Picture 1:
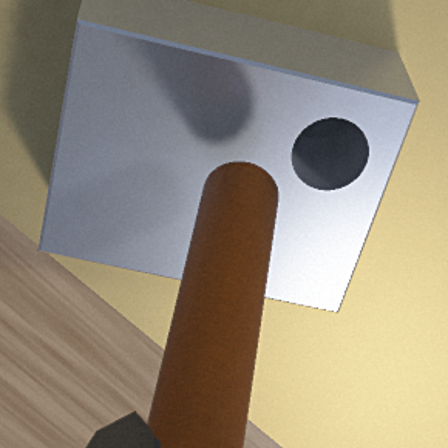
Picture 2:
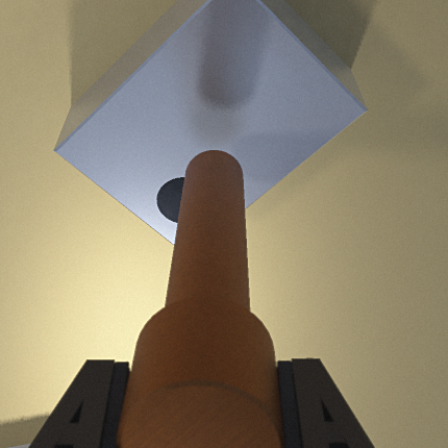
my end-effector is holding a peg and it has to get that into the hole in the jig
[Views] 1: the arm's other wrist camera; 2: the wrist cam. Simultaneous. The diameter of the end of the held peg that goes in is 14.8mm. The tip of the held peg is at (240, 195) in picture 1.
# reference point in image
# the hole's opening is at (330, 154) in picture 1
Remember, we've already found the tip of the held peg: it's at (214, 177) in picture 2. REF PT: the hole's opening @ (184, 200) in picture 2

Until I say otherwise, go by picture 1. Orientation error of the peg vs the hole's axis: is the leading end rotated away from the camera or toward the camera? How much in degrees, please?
toward, 4°
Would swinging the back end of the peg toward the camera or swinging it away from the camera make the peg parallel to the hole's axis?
toward
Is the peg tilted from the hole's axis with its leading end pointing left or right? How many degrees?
right, 9°
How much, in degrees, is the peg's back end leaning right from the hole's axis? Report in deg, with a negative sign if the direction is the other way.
-9
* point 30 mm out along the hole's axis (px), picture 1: (347, 225)
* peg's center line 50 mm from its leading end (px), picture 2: (209, 275)
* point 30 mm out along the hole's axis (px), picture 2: (180, 267)
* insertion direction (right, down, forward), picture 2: [-0.01, -0.51, 0.86]
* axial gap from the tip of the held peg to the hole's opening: 14.6 mm
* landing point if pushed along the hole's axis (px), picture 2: (214, 149)
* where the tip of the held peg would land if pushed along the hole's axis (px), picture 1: (238, 162)
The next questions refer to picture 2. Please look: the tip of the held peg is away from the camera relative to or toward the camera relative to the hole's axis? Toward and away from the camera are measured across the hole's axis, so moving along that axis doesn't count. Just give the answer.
toward
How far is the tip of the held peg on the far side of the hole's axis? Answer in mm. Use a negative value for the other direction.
-17.0
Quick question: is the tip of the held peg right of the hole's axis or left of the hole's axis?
right
